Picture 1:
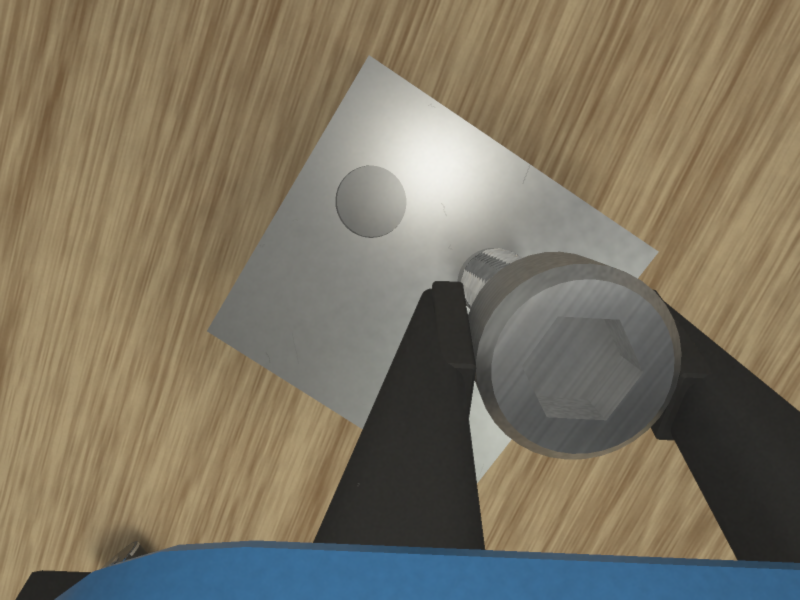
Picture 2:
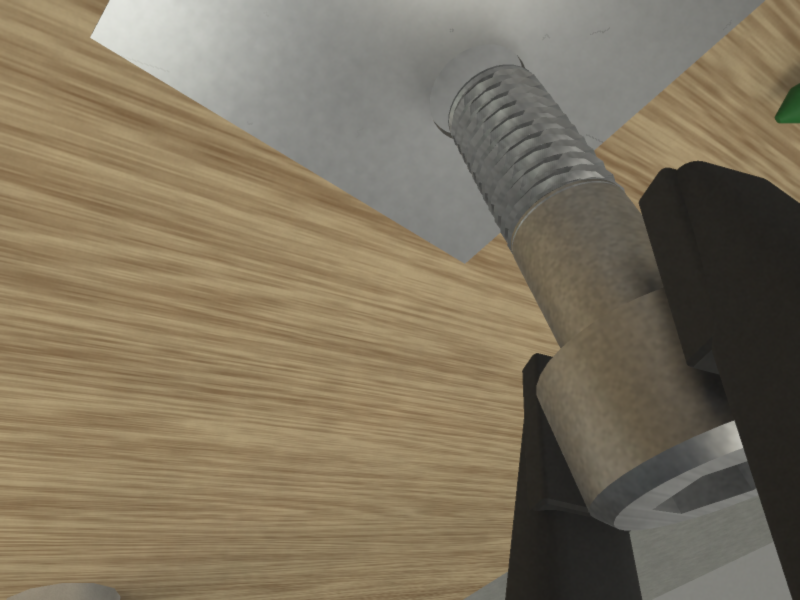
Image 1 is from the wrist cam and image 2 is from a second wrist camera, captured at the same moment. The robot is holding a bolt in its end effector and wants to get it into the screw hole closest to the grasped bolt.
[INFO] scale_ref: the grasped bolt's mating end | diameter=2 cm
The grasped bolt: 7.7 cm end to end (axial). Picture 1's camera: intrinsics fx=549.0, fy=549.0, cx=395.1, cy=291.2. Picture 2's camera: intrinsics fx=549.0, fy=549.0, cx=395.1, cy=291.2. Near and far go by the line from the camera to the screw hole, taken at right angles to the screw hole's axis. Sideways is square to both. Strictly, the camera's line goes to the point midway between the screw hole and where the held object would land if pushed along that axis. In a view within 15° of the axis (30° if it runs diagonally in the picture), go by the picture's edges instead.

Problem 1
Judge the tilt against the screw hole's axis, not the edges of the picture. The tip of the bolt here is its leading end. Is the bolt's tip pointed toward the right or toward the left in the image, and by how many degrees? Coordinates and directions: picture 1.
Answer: Toward the left, 4°
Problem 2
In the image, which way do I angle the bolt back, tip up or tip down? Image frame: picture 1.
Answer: Tip up
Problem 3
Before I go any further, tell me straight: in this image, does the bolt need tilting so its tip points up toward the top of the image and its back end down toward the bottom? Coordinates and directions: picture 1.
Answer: Yes
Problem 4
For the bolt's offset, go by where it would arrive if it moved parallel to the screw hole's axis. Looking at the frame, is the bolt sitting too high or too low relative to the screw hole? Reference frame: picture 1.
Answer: Too high
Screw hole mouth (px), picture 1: (492, 282)
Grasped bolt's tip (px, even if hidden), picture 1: (494, 282)
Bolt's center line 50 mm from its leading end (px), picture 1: (537, 324)
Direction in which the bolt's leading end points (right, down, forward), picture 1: [0.01, -0.18, 0.98]
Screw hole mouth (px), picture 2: (479, 96)
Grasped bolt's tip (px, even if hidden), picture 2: (493, 109)
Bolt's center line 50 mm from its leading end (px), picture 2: (614, 300)
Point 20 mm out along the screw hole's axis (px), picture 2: (513, 148)
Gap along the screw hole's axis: 6 mm
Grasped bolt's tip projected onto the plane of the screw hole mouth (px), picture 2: (484, 96)
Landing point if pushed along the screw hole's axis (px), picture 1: (492, 278)
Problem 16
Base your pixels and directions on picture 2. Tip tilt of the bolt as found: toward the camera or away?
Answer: As found, the tip is tilted 4° toward the camera.
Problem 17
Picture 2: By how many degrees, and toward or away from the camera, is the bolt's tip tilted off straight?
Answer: 4 degrees, toward the camera.
